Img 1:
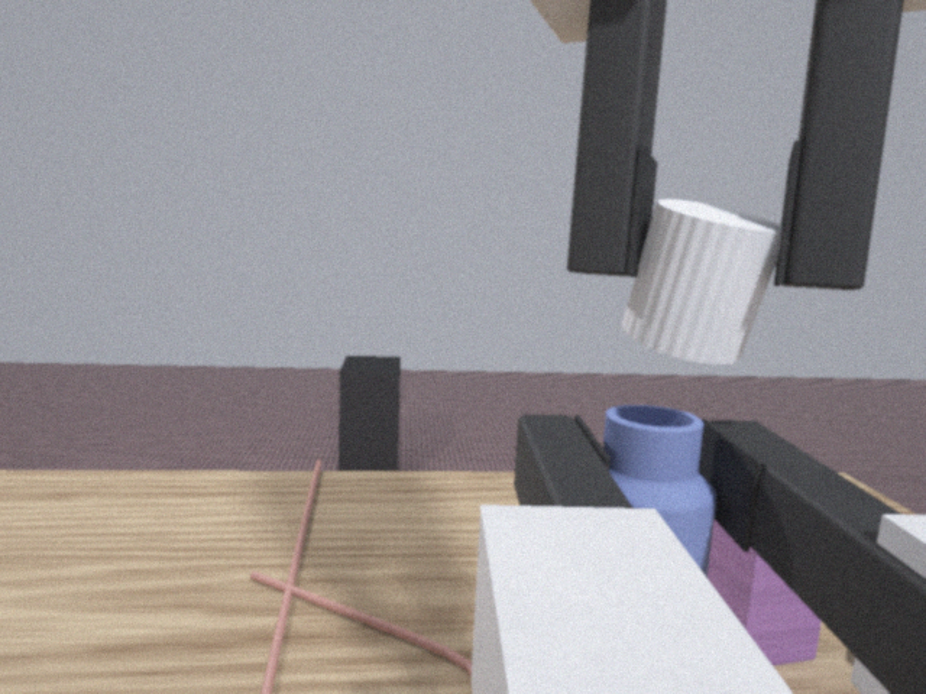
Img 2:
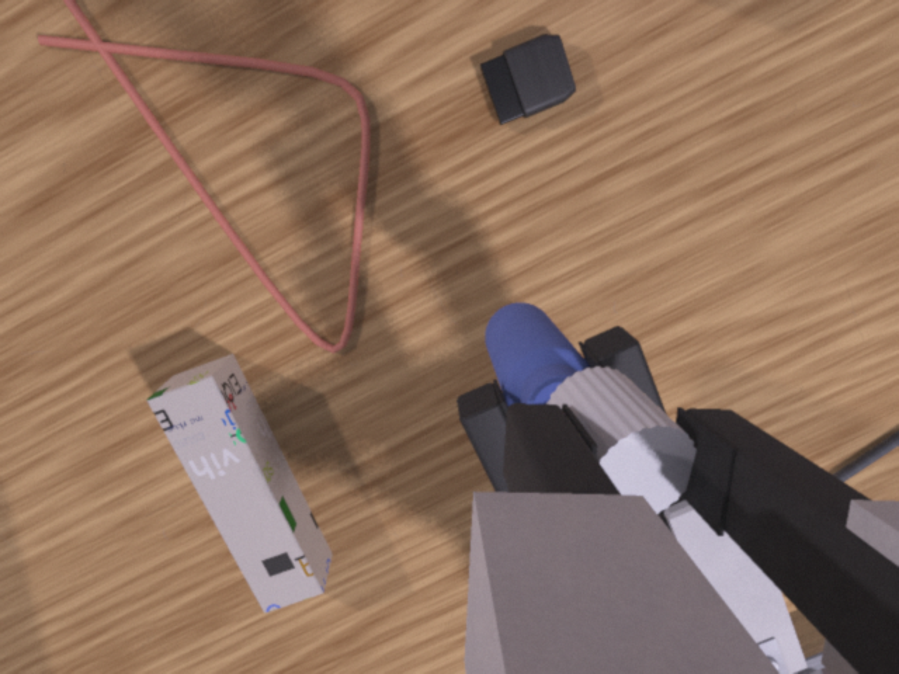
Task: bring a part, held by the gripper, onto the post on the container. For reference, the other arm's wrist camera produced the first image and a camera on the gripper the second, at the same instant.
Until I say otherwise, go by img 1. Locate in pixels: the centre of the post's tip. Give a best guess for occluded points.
(653, 416)
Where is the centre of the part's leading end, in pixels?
(680, 338)
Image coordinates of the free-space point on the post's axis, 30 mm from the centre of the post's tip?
(669, 257)
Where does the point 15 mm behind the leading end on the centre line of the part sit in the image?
(704, 263)
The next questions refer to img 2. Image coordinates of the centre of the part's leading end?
(589, 410)
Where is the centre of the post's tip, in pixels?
(561, 409)
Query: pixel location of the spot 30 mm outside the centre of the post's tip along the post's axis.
(592, 463)
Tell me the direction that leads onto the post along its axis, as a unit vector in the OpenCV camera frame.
[-0.04, -0.26, 0.97]
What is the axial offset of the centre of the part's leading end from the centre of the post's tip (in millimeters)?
15
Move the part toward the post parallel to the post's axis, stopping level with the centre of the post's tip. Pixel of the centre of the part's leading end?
(574, 388)
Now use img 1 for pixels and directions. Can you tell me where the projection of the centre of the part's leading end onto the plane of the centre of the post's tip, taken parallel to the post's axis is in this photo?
(672, 411)
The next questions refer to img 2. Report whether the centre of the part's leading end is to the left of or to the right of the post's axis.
right
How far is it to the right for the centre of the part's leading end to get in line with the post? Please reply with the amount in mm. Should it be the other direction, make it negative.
-3
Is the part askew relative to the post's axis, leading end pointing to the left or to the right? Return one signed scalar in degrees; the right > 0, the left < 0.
-12
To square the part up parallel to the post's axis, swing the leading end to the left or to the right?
right
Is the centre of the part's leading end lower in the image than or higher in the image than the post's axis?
higher
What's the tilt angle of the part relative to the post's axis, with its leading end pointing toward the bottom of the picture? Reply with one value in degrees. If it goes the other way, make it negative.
-10
